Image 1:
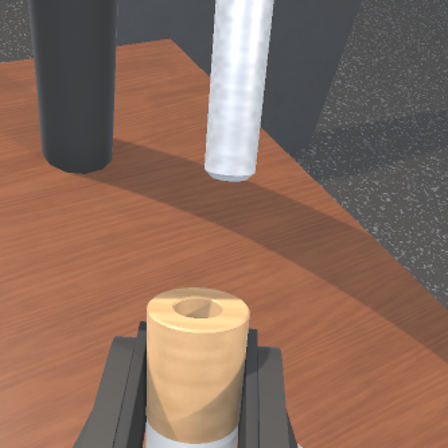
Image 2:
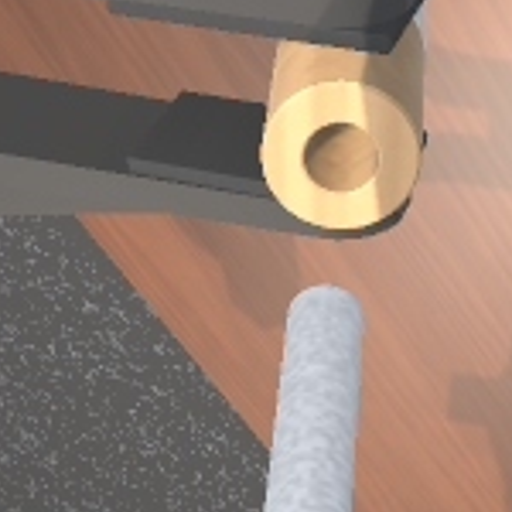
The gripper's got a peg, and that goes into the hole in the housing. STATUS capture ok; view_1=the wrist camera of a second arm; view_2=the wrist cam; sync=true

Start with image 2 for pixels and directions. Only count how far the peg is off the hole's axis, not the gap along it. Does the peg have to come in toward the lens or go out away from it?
in
